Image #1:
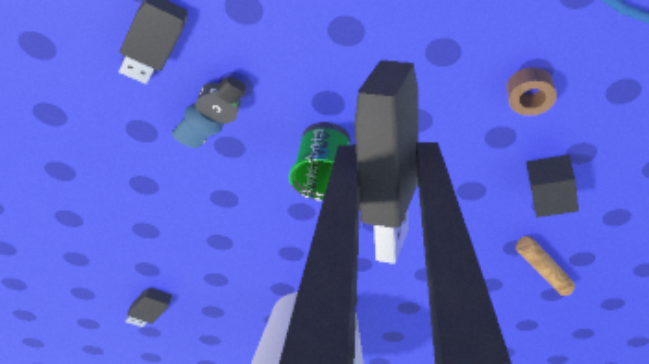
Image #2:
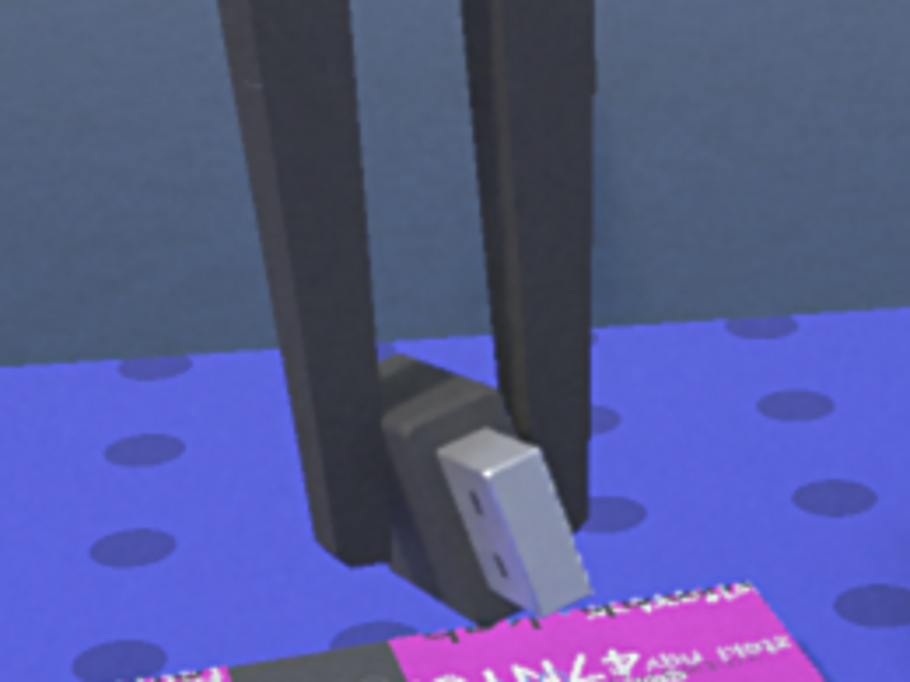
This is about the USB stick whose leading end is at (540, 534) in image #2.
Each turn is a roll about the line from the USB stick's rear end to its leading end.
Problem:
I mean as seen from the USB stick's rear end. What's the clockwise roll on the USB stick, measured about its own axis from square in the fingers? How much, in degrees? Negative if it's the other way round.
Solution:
+17
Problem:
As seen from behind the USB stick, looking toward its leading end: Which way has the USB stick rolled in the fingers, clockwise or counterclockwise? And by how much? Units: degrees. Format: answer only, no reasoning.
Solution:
17° clockwise
